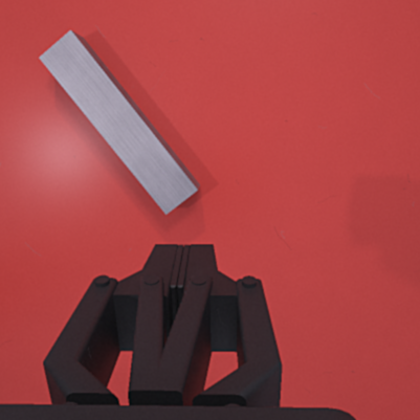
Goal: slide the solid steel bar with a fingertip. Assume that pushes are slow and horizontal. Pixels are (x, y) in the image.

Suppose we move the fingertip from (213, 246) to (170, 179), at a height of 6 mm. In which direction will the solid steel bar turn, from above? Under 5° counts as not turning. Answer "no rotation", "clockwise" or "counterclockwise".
no rotation
